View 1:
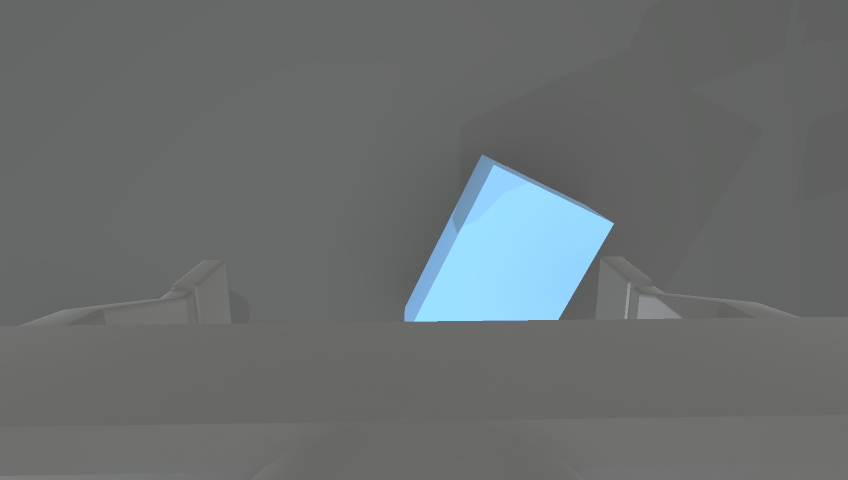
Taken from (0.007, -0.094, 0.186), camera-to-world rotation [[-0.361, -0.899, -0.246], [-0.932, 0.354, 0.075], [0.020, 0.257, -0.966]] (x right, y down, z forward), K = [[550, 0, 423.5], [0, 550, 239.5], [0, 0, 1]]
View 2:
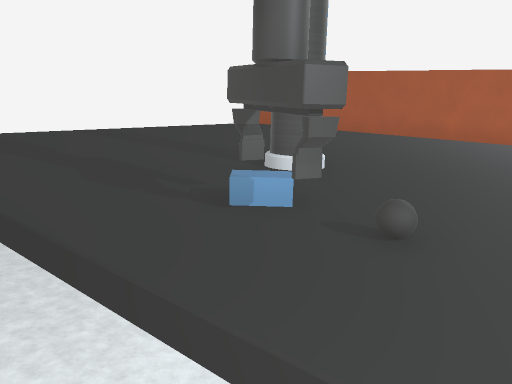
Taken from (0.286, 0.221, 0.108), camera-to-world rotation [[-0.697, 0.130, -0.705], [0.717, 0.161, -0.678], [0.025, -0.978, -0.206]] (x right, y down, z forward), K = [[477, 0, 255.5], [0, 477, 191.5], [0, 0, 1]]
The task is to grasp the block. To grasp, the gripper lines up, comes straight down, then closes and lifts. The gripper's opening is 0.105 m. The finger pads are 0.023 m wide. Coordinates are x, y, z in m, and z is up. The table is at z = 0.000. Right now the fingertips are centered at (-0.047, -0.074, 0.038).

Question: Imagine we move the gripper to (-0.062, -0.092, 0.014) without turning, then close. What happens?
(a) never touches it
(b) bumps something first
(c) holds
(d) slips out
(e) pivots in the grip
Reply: c

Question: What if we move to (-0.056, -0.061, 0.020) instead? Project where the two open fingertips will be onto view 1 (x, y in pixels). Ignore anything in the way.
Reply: (225, 320) and (550, 317)

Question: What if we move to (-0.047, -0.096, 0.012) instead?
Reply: (315, 250) and (633, 247)

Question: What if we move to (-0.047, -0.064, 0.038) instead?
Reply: (199, 314) and (564, 310)

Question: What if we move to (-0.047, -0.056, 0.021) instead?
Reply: (196, 301) and (526, 298)

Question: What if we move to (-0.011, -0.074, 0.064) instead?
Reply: (119, 203) and (587, 200)

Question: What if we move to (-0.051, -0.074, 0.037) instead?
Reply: (238, 315) and (599, 311)
